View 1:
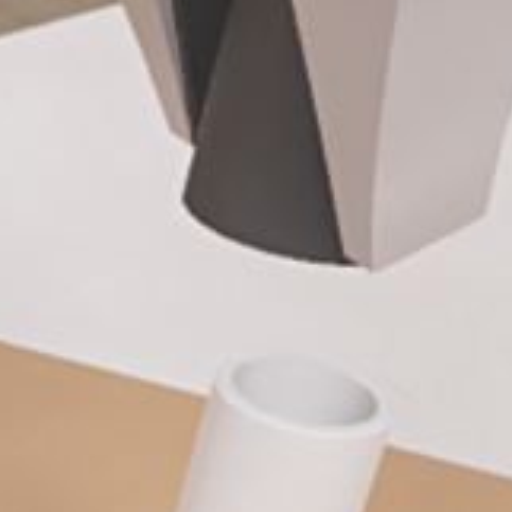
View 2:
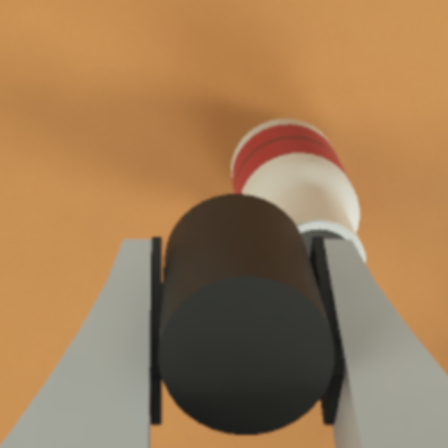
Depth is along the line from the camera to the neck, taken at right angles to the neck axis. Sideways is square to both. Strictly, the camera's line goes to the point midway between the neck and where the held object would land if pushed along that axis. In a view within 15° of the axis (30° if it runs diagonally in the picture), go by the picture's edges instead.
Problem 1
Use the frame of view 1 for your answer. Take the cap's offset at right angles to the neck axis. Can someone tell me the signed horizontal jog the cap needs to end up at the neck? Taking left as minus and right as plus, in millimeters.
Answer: +4.8 mm
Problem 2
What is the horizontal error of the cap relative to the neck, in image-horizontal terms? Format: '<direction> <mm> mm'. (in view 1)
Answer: left 4.8 mm
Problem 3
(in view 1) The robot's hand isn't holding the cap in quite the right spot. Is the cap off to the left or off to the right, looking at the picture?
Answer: It's off to the left.
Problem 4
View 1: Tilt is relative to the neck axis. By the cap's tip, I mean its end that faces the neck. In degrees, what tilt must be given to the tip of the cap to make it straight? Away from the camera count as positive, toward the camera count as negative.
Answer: +2°
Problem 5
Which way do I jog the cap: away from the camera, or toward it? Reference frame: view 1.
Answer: toward
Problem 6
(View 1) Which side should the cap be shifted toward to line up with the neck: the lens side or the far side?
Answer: the lens side
